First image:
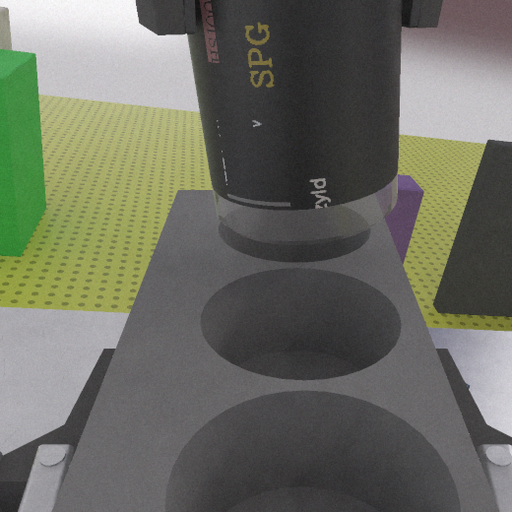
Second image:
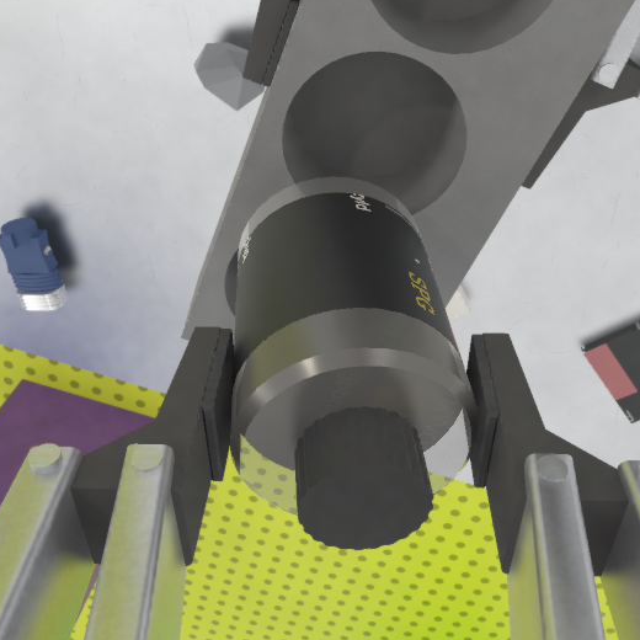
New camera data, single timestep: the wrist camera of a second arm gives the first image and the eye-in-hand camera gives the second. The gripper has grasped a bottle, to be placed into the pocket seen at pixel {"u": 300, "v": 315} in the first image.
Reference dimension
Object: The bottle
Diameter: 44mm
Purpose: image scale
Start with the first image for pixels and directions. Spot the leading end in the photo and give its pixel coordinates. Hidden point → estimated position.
(306, 206)
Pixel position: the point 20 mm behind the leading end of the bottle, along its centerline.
(300, 125)
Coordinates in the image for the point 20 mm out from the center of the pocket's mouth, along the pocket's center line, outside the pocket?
(302, 235)
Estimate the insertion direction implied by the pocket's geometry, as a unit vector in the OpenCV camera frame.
[0.00, 0.85, 0.52]
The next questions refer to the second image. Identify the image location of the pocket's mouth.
(374, 143)
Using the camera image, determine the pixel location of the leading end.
(330, 254)
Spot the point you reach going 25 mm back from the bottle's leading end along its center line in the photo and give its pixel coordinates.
(339, 319)
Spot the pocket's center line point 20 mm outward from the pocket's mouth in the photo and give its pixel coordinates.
(377, 182)
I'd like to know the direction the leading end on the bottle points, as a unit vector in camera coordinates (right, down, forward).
[-0.09, -0.59, 0.80]
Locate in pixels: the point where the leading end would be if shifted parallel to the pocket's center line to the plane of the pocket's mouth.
(331, 219)
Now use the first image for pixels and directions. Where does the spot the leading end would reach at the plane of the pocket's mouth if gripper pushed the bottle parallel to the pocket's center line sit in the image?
(304, 265)
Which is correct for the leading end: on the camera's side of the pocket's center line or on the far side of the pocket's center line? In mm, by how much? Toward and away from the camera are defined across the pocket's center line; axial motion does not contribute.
23.8 mm to the far side
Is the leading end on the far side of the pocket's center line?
yes
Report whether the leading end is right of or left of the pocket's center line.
right
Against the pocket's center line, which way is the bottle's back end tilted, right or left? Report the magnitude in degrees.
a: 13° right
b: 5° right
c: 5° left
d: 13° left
c
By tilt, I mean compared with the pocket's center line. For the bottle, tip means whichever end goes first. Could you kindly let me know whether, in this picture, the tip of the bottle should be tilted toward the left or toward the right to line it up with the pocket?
The tip should be tilted toward the left.
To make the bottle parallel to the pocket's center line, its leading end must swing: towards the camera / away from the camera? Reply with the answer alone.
towards
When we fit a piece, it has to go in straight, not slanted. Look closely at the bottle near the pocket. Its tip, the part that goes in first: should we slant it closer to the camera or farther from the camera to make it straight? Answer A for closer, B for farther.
A
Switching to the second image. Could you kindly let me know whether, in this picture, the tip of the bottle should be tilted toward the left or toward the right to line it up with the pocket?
The tip should be tilted toward the right.
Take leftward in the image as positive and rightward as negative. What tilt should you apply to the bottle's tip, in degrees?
-5°
